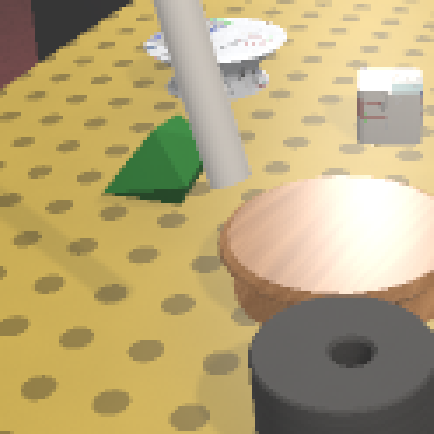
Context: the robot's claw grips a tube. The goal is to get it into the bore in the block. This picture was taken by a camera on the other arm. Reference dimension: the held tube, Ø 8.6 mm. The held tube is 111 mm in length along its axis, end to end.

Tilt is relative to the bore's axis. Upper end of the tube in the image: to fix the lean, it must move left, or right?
right
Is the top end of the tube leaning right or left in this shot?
Left.
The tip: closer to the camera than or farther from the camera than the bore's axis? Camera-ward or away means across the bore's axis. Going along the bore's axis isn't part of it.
Farther
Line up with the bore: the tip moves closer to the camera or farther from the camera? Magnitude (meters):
Closer, 0.0135 m
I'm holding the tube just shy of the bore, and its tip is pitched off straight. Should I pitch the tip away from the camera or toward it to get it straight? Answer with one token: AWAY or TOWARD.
AWAY
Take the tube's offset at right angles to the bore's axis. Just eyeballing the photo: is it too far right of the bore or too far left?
It's too far left.
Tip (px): (230, 179)
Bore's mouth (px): (351, 350)
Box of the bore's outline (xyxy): [330, 337, 373, 363]
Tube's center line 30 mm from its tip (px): (186, 32)
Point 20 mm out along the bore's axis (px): (350, 267)
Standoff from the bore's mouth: 0.0331 m
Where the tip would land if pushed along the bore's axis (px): (242, 318)
